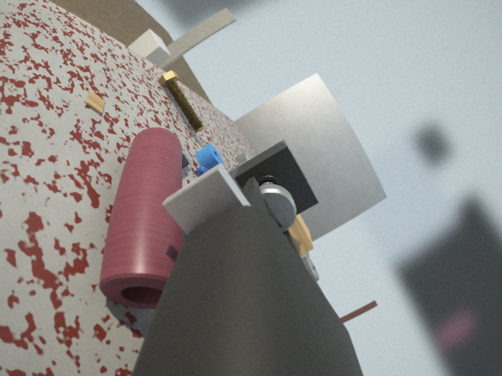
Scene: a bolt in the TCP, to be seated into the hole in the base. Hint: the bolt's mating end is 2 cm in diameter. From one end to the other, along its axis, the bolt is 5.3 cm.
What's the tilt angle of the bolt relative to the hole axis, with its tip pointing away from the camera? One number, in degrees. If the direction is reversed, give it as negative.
0
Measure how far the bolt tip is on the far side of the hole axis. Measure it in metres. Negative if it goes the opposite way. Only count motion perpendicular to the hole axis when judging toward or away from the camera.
0.0000
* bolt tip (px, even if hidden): (268, 191)
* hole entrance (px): (268, 190)
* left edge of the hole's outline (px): (257, 191)
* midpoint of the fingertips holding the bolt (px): (269, 204)
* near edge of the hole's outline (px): (267, 179)
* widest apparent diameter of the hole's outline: 21 px
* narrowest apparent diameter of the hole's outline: 20 px
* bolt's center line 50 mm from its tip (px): (270, 212)
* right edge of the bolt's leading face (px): (278, 190)
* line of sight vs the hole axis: 17°
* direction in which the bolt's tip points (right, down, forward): [0.04, -0.29, 0.96]
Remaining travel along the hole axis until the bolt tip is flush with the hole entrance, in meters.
Unclear from this far: roughly 0.0010 to 0.0240 m. A closer look would settle it.
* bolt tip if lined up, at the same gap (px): (268, 191)
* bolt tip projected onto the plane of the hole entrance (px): (268, 190)
